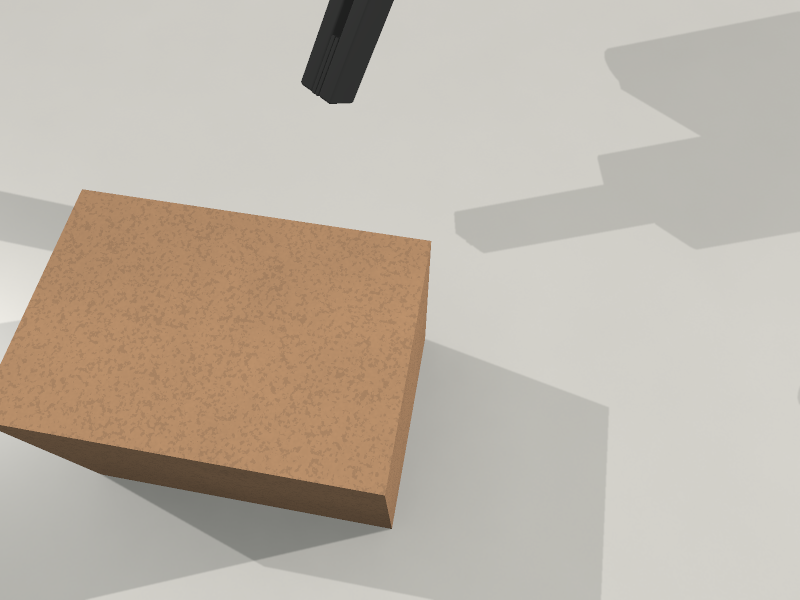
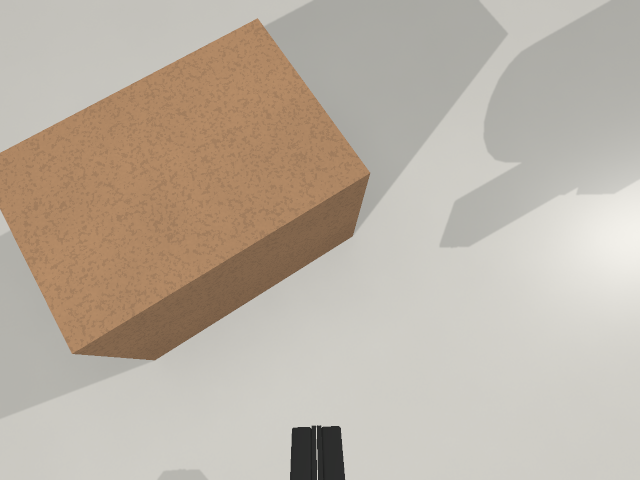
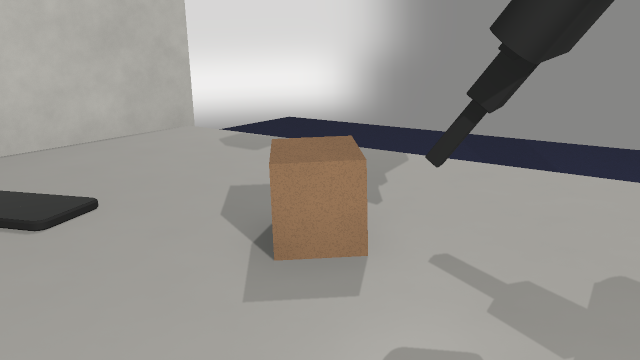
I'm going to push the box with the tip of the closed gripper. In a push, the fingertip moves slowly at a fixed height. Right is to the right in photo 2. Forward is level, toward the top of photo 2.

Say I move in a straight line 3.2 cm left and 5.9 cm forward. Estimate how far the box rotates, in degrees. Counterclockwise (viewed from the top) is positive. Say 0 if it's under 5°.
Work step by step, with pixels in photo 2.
The push goes from [316, 441] to [209, 227].
In photo 2, it goes mostly up.
The center of mass is at [201, 207]. Projected to the push's height, it's at [185, 184].
The push's line passes through the center of mass.
Pushing up, through the center of mass, slides it with almost no turn.
Answer: 0
